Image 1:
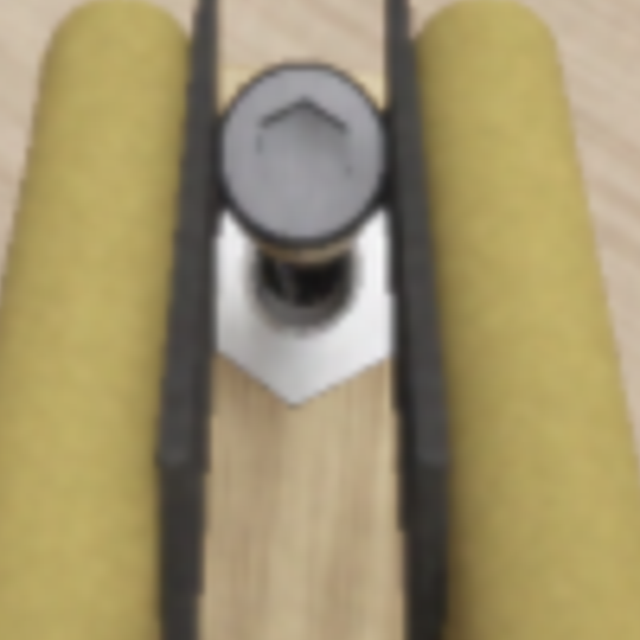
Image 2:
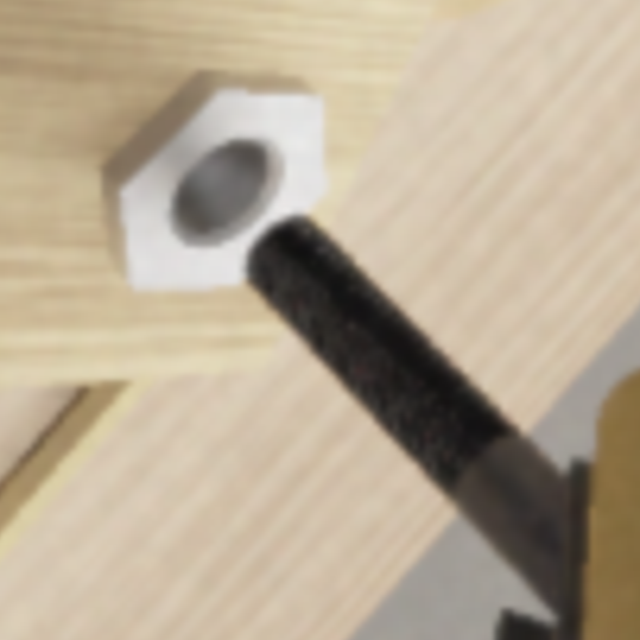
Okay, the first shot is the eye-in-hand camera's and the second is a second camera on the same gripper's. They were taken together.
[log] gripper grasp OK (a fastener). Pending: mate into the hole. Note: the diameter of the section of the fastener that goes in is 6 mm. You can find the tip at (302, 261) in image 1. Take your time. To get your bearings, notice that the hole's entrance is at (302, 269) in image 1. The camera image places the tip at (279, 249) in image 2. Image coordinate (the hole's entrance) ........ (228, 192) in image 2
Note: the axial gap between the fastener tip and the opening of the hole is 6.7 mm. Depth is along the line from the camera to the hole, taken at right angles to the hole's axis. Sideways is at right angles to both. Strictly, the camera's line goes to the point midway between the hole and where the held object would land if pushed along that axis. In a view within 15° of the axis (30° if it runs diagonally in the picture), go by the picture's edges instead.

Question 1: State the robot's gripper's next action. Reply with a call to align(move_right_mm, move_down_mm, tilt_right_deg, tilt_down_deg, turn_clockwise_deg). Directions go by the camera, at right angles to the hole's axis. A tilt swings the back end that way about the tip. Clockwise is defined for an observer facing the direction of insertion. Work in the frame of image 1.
align(0.0, -0.3, 0, 0, 0)
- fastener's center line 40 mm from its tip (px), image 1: (302, 162)
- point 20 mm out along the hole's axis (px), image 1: (301, 228)
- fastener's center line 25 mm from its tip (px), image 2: (516, 498)
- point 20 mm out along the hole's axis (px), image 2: (403, 373)
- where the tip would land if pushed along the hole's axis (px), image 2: (224, 192)
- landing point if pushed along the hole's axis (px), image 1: (302, 273)
